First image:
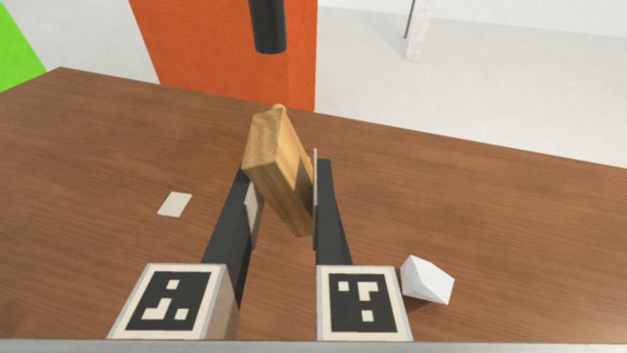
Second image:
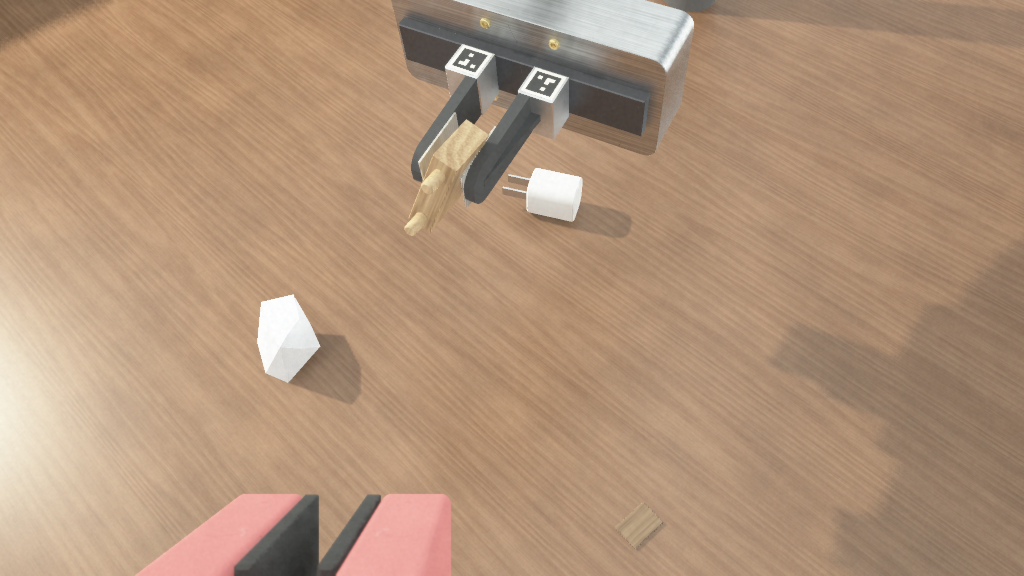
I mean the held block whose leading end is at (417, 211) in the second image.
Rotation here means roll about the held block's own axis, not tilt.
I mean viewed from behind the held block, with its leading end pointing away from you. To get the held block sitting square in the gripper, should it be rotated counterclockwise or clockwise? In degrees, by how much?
clockwise, 19.9 deg

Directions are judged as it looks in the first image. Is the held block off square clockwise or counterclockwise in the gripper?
counterclockwise

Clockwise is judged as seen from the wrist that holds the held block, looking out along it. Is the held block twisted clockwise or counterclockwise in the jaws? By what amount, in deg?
counterclockwise, 19.9 deg

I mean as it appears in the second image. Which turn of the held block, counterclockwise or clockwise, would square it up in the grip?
counterclockwise
